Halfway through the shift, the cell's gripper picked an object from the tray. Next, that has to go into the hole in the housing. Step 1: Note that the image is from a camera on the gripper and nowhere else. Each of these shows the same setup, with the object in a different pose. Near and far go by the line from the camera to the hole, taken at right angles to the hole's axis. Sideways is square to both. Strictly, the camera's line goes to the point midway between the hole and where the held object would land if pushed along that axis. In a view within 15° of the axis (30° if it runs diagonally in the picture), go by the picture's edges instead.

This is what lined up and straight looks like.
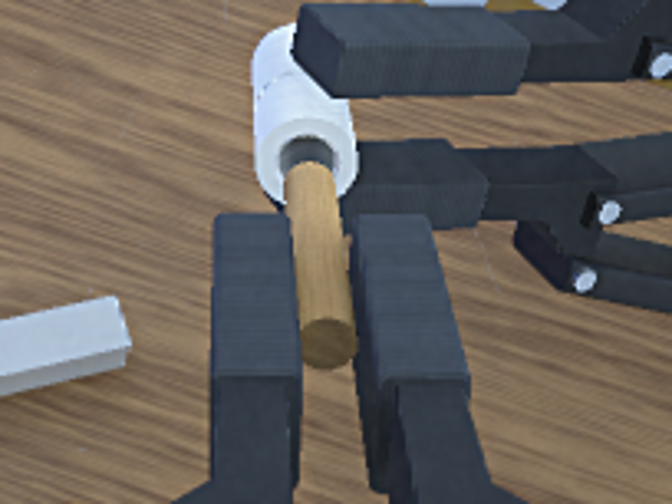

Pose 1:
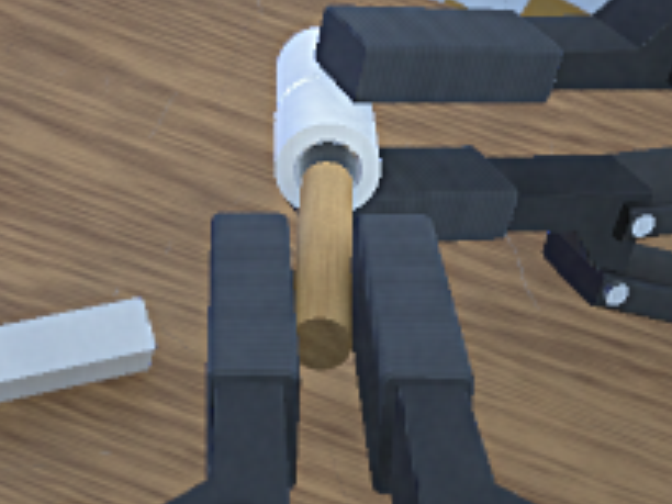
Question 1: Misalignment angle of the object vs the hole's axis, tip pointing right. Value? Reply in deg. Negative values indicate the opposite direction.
+3

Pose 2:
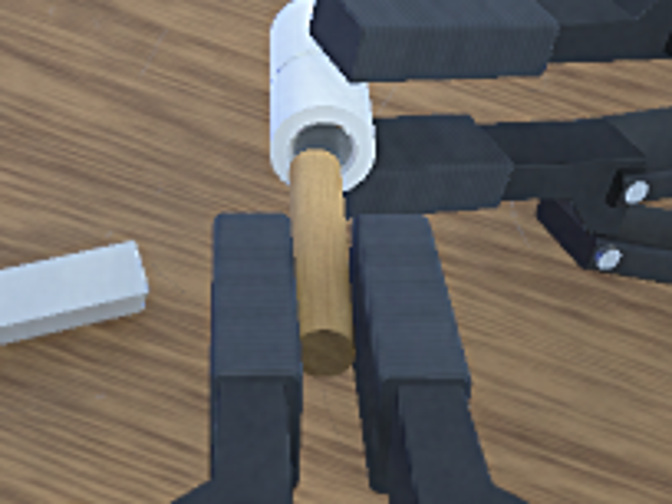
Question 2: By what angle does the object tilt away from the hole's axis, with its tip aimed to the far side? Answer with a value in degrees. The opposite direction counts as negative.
-1
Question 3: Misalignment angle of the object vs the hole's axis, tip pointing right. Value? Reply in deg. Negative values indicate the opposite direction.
0

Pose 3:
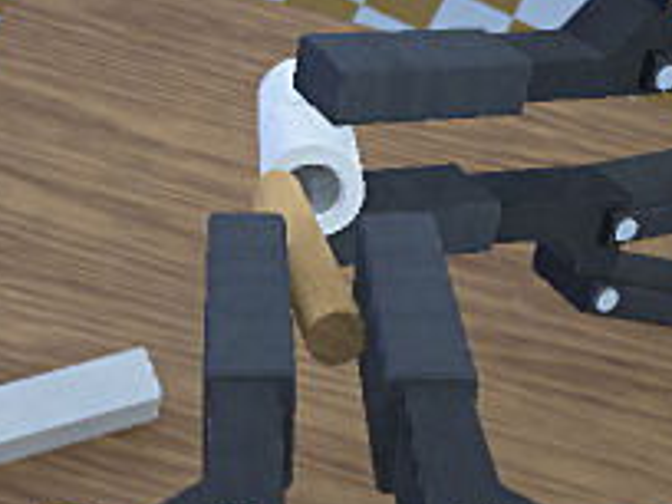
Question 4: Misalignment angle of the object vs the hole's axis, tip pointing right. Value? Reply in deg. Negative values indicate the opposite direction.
-9

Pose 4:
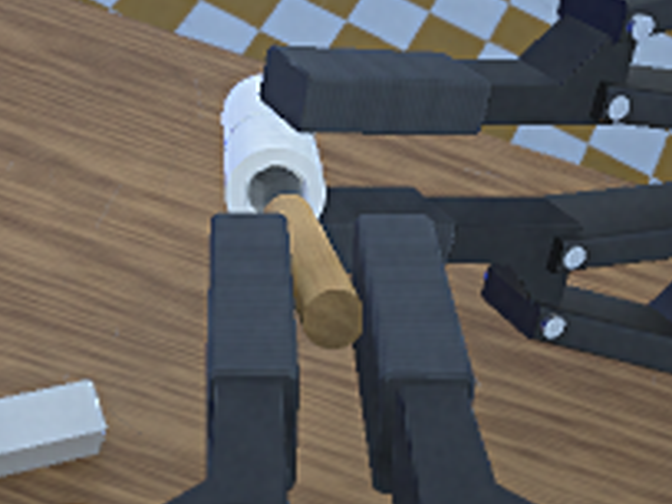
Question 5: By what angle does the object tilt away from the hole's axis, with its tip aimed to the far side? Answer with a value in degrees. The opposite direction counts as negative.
+5
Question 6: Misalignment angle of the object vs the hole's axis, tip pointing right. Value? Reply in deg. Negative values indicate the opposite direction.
-5

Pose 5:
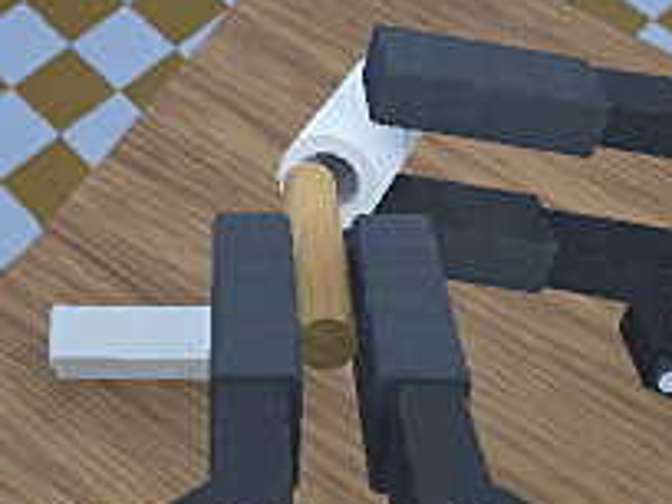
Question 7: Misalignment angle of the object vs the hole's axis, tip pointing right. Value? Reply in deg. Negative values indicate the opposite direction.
-19

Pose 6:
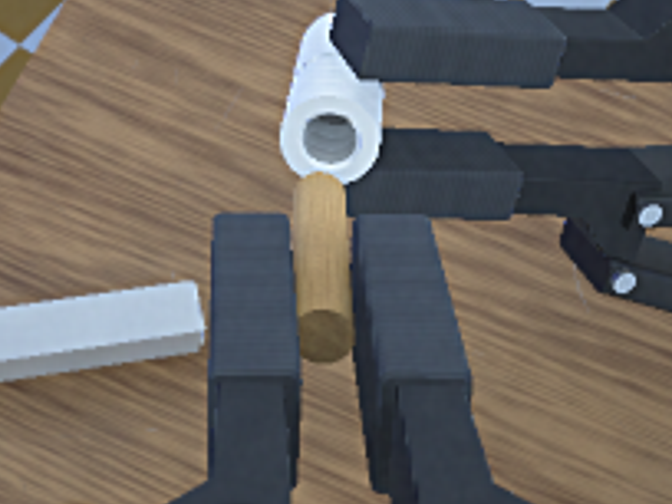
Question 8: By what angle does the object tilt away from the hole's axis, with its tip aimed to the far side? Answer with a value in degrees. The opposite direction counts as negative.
+4
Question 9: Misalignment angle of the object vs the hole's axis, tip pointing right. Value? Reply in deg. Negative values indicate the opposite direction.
-4

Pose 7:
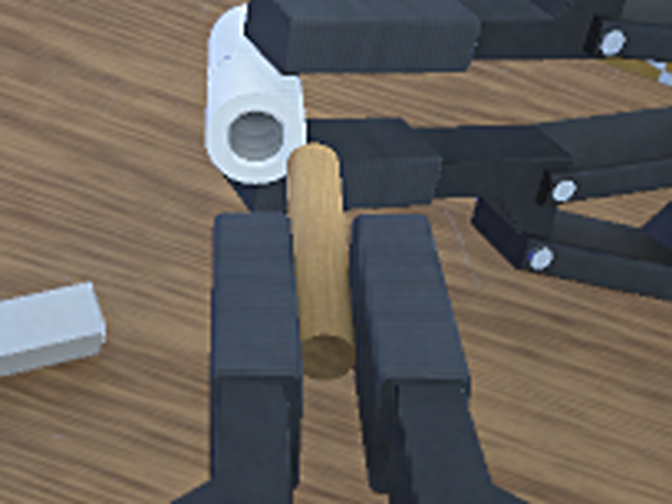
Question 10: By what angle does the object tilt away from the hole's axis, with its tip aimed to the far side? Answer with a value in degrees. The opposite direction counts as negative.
-8
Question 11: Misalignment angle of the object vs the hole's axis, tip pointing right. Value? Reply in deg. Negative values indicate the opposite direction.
+1
